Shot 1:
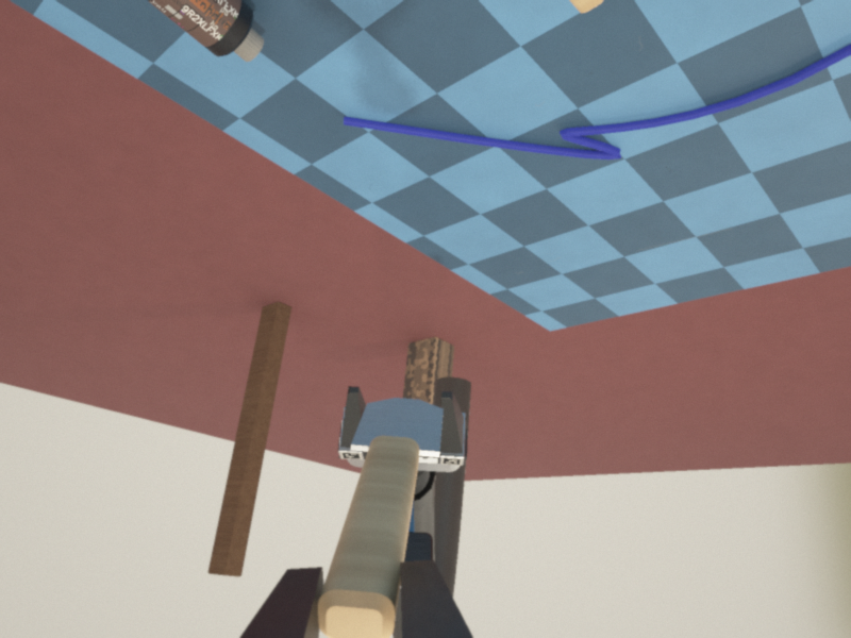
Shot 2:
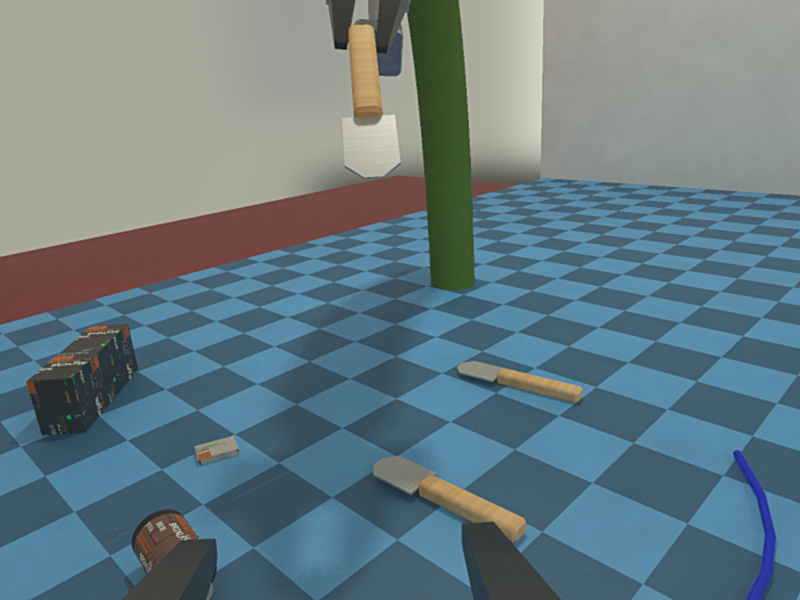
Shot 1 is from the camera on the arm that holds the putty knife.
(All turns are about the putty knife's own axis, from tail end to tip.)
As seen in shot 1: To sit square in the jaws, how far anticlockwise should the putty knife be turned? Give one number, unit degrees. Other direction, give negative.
5.0

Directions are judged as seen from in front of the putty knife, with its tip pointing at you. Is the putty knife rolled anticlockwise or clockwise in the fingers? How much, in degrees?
5.0° anticlockwise

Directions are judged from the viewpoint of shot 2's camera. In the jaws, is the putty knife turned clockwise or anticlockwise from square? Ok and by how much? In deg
5.0° anticlockwise
